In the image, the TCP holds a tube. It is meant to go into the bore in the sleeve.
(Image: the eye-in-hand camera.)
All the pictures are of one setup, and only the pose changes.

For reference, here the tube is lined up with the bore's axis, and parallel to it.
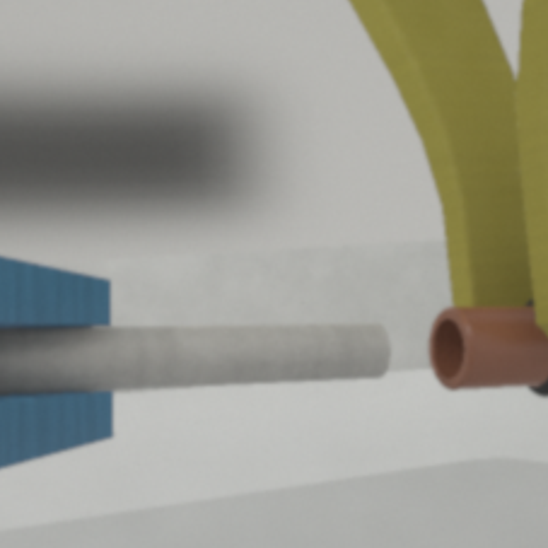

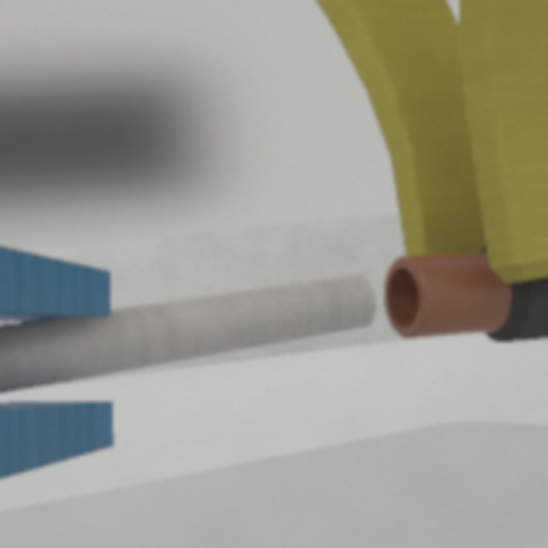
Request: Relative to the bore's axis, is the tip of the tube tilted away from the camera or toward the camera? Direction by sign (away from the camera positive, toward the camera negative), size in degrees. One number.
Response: 3.7
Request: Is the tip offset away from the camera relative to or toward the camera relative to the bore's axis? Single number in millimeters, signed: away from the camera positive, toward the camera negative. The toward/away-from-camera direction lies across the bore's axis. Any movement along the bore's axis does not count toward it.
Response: 1

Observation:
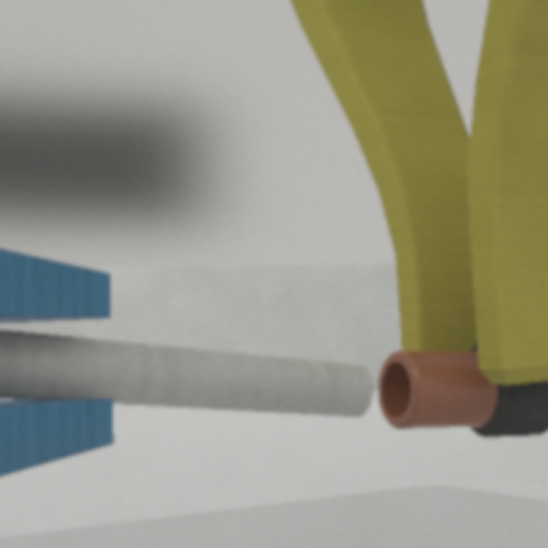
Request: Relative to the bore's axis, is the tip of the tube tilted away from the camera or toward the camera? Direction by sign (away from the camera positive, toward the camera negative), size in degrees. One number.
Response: 5.2
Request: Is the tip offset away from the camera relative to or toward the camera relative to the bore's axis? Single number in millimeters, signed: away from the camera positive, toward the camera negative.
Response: -4

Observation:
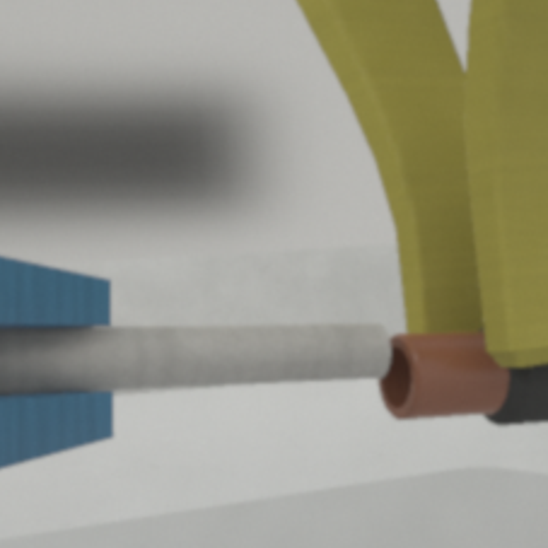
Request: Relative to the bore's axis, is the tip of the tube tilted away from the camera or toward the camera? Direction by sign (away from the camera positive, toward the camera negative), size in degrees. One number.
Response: 0.0

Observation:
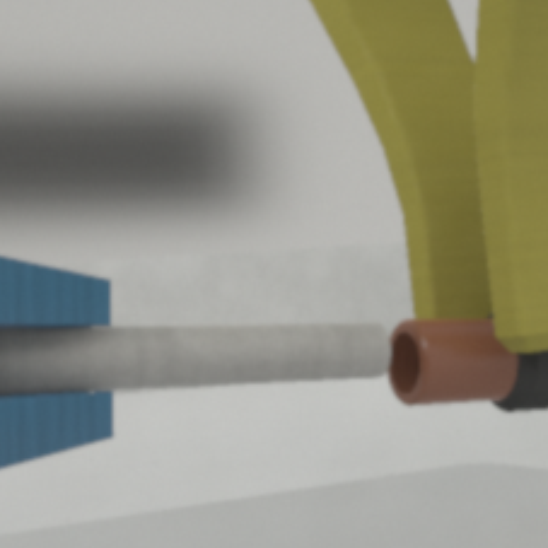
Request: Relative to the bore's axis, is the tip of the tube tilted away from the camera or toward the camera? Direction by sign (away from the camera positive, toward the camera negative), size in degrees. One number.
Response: 0.0
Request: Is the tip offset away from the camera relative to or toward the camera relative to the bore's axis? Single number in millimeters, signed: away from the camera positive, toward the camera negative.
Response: 1

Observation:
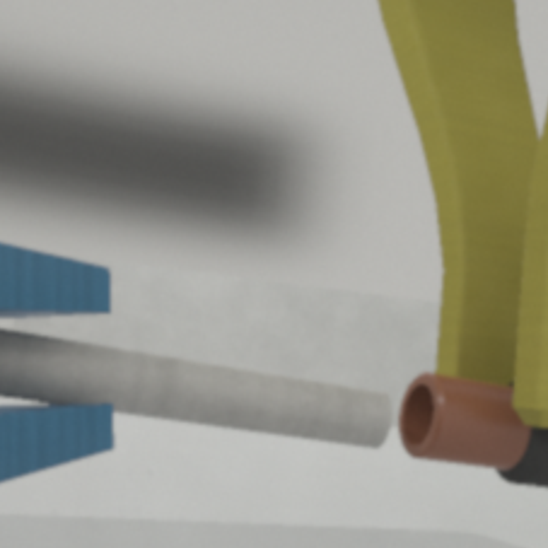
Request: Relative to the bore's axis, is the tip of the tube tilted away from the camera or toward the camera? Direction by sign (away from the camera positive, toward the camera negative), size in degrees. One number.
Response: -2.1
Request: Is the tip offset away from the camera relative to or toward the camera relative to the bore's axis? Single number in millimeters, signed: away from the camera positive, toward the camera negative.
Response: 0

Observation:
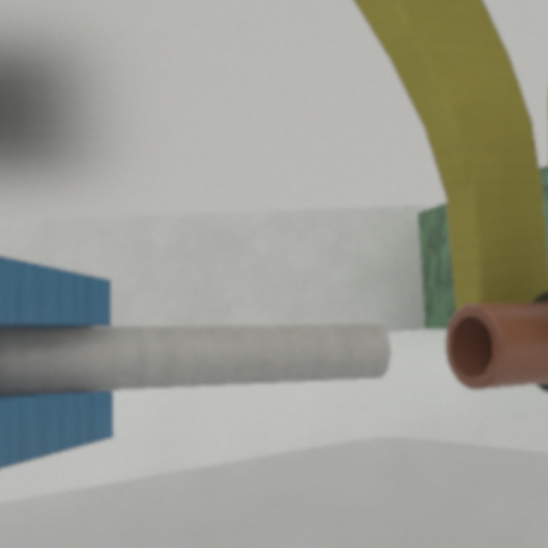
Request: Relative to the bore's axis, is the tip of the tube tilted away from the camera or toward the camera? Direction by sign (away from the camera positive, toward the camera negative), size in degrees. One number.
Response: -9.6
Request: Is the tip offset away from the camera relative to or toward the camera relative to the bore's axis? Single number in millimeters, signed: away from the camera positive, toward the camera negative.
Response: 6

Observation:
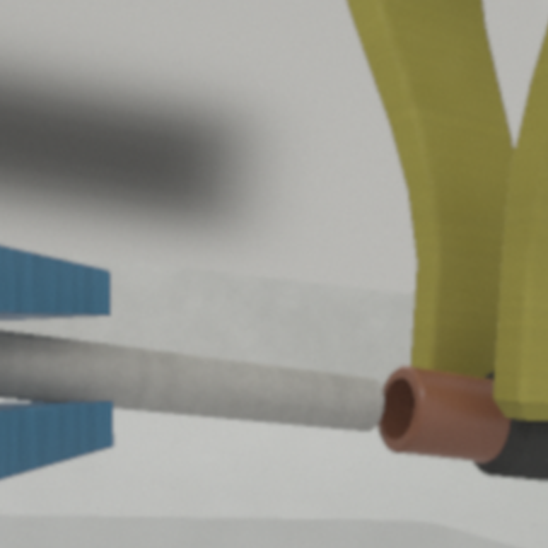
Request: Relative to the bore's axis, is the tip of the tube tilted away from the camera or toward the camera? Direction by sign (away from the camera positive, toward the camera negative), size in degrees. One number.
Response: 0.5
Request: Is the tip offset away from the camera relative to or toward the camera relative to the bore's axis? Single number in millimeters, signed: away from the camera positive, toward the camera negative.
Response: 3
